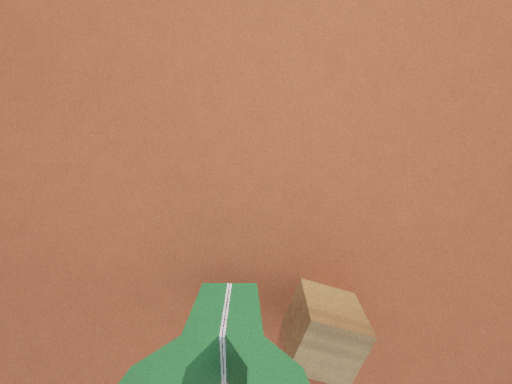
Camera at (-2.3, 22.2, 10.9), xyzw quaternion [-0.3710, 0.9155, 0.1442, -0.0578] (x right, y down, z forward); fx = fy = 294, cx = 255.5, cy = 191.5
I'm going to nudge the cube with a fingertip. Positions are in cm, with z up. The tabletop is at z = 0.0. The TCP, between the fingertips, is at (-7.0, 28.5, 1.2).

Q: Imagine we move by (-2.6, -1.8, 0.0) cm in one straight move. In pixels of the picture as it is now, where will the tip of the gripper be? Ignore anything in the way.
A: (308, 315)

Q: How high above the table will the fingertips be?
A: 1.2 cm

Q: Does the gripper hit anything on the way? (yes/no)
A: yes

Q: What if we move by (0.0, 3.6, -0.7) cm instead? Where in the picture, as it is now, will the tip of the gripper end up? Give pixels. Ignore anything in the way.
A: (176, 341)

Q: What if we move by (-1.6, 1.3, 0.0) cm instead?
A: (237, 345)

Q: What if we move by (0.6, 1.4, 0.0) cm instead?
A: (195, 315)

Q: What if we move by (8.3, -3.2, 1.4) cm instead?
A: (76, 84)

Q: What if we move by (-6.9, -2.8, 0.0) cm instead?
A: (394, 358)
